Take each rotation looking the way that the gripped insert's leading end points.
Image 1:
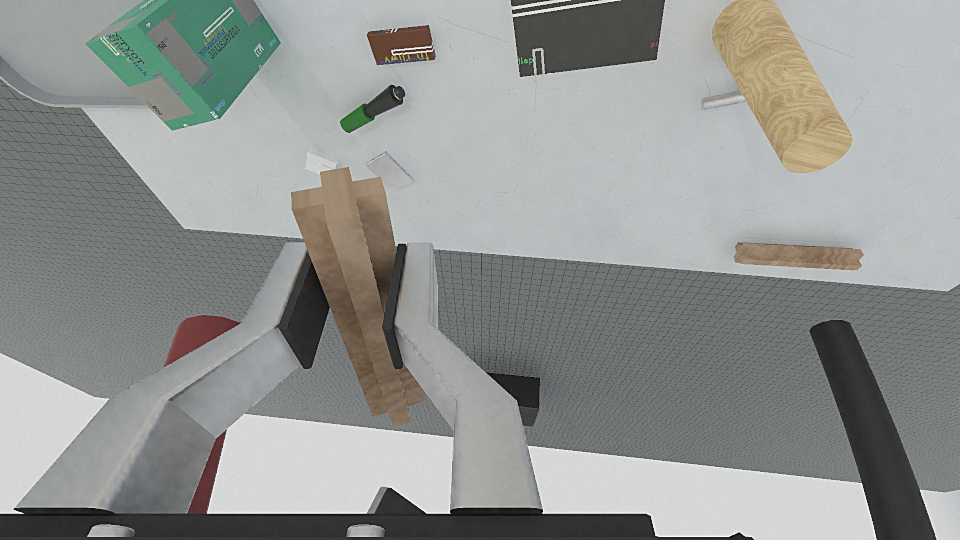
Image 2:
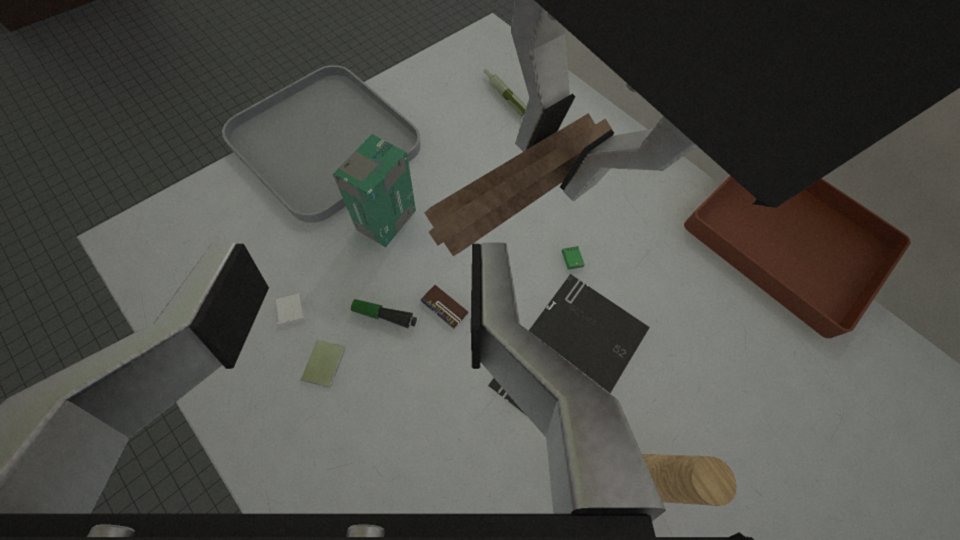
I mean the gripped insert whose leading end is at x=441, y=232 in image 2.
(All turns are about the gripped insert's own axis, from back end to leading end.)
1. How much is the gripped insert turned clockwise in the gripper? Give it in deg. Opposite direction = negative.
-18.6
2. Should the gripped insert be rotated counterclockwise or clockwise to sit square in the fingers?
Clockwise
